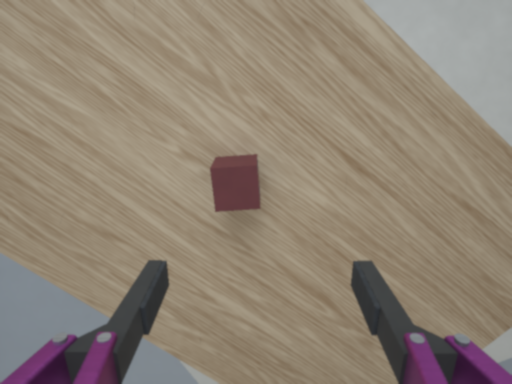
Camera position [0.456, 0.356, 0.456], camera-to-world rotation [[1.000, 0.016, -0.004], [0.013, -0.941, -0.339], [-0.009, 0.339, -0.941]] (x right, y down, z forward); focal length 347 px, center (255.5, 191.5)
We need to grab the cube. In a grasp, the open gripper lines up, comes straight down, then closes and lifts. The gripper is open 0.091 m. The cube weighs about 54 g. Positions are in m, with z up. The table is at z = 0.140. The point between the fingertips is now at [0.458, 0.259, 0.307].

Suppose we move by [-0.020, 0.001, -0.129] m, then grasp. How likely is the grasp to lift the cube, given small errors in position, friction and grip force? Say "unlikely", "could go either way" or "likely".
could go either way

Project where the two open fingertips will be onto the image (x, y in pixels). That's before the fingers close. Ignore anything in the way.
[181, 186] and [289, 186]

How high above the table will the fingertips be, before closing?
0.038 m
